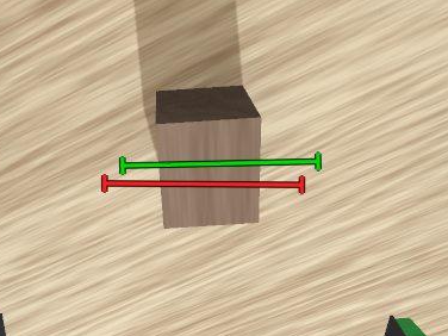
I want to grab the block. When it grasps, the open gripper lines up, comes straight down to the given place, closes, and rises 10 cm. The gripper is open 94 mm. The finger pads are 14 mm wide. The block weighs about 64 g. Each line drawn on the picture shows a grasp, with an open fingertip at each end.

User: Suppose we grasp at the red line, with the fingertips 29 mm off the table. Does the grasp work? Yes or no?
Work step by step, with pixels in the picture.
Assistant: Open fingertips: (104, 183) and (301, 184)
Way in: clear.
The fingers overlap it by 22 mm from their tips.
Width at the pads: 42 mm
Once gripped, the pads press on it head-on.
Weight: about 64 g
Center of mass: (205, 153), 14 mm horizontally from the middle of where it's gripped
The pads can hold that.
Answer: Yes
